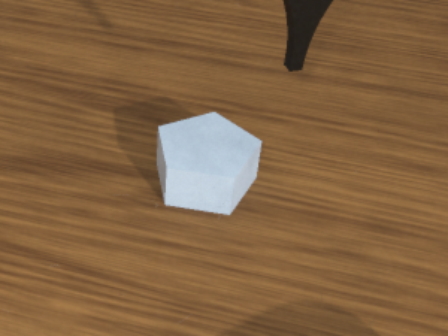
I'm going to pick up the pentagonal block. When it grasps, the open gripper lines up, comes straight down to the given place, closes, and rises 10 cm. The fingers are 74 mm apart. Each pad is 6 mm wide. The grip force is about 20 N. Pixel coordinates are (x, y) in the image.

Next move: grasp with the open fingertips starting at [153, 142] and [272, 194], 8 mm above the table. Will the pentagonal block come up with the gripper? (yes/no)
yes
